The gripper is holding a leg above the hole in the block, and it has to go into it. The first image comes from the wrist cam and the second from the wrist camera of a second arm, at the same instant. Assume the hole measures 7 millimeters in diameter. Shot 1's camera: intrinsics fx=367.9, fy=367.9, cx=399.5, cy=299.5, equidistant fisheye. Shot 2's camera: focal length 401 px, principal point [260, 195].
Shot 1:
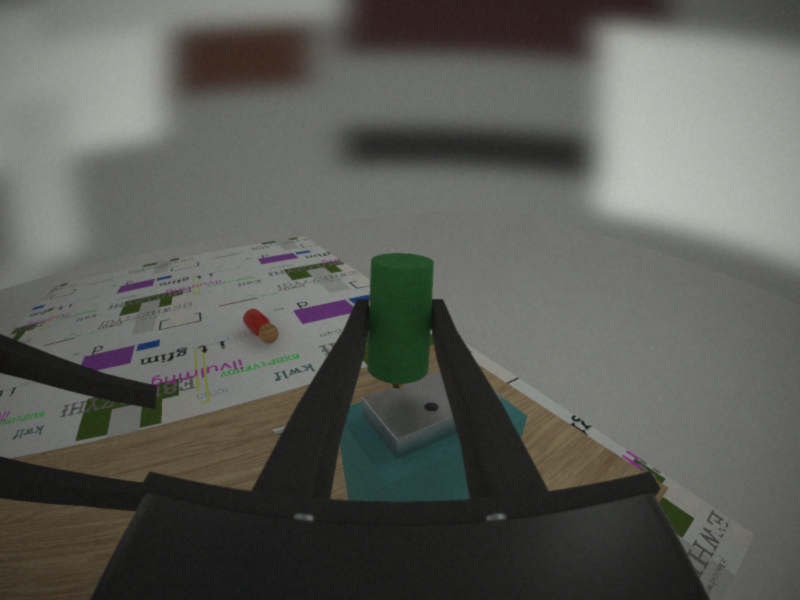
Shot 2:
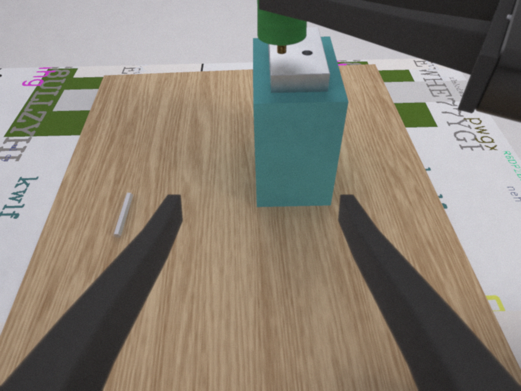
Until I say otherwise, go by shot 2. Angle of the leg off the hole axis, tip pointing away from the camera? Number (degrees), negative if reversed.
-3
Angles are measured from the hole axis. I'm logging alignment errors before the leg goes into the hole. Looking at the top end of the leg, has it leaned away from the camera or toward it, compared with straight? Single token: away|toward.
away
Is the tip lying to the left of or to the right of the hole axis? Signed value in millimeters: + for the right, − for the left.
-15.7
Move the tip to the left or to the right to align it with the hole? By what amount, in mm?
15.7 mm right
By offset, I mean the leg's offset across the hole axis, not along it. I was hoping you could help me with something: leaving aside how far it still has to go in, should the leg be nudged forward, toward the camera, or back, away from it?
back
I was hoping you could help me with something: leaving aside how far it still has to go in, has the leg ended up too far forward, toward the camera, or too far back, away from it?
forward
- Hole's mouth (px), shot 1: [431, 406]
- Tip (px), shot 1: [397, 385]
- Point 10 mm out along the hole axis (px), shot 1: [432, 390]
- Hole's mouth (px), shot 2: [307, 52]
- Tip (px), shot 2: [281, 52]
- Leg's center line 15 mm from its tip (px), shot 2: [281, 27]
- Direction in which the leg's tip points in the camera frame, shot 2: [0.03, 0.71, 0.70]
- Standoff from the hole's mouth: 5.5 mm
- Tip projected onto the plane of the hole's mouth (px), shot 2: [281, 60]
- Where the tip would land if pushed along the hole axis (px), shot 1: [397, 394]
